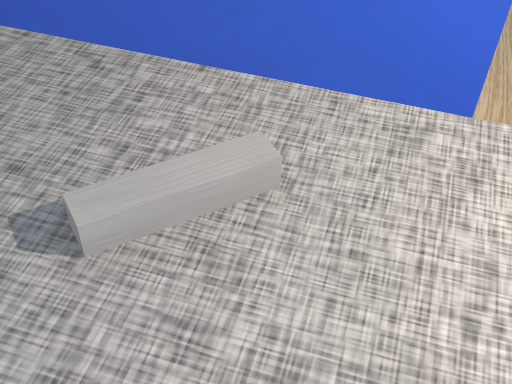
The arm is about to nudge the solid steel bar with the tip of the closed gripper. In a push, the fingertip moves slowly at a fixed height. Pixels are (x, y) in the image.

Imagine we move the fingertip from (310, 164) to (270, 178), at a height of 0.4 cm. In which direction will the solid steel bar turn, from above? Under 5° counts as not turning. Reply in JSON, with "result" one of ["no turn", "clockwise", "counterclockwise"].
{"result": "no turn"}
